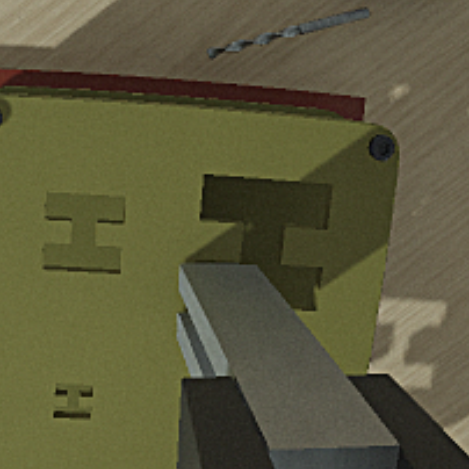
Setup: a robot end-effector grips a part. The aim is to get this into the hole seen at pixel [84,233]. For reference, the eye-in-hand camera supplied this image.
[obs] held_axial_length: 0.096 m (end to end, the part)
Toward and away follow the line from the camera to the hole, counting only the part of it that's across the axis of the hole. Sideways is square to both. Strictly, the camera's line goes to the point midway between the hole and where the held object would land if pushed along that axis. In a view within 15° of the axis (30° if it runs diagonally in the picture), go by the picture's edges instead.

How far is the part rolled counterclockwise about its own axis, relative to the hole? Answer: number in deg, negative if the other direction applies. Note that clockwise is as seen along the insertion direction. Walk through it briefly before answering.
Across its tip, its midline runs from (178, 301) to (253, 301)
Matched to the hole, that would run from (178, 299) to (253, 303)
So it's rolled about 3° counterclockwise
So: 3
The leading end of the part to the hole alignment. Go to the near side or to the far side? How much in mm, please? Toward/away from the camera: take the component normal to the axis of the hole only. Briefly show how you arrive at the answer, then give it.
Tip at (216, 301), hole at (84, 233)
Gap along the axis ≈ 1.0 mm
Pushed straight in, it lands at (215, 299)
Its miss has a component of 107.9 px to the far side
Scale that way ≈ 4.12 px/mm
Offset = 107.9 / 4.12 = 26.2 mm
So: 26.2 mm to the near side
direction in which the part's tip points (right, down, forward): [0.00, -0.29, 0.96]
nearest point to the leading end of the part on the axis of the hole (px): (84, 234)
